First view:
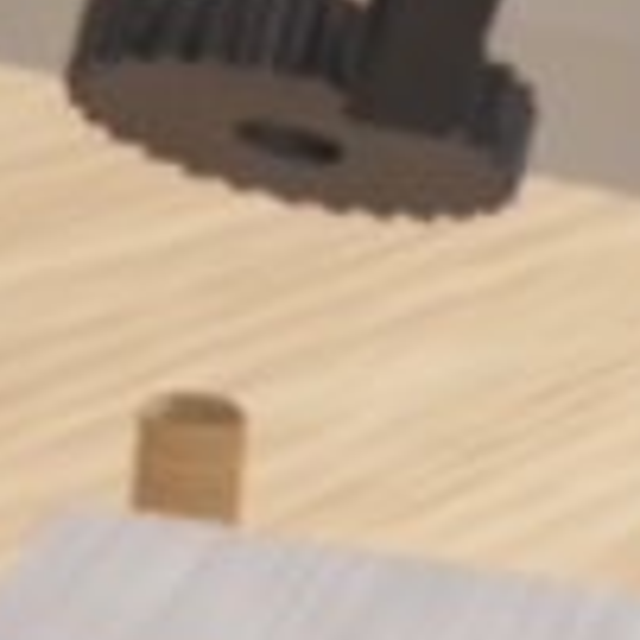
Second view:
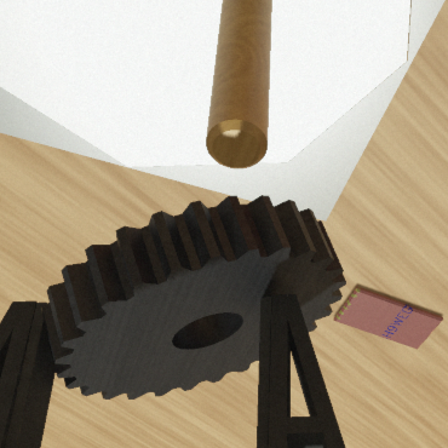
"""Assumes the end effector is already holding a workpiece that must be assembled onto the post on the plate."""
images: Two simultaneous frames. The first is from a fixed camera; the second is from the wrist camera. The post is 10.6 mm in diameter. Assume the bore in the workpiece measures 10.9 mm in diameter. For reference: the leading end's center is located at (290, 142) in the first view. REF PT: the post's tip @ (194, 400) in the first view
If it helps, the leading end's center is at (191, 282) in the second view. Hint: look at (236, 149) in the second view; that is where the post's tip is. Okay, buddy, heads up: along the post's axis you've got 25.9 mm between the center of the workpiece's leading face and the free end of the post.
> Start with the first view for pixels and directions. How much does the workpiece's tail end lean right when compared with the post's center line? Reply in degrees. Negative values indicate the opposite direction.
8
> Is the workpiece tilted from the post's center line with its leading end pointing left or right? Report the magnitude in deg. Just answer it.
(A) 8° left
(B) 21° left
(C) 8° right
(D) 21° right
A
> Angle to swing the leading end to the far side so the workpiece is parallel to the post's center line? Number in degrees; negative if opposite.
25
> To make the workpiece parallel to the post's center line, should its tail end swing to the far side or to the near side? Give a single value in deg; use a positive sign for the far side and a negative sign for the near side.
-25
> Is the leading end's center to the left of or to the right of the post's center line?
right
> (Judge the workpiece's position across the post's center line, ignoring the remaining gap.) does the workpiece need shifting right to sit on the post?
no
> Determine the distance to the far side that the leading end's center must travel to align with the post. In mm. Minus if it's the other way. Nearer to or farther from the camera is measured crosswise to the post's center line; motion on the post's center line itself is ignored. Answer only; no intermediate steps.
4.0
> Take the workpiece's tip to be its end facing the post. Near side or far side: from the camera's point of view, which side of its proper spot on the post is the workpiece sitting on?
Near side
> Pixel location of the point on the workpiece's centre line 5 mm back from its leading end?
(302, 92)
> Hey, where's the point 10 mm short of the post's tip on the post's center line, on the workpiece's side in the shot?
(203, 296)
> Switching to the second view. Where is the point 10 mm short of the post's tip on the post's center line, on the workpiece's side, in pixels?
(233, 187)
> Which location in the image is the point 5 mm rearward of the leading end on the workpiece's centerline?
(200, 310)
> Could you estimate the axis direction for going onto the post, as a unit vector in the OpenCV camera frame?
[-0.03, -0.72, 0.69]
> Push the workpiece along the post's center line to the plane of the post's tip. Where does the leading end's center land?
(203, 172)
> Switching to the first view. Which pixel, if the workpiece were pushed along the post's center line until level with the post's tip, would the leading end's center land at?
(266, 415)
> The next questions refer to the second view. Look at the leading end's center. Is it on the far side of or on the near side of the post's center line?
far side
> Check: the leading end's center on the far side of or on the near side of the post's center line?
far side
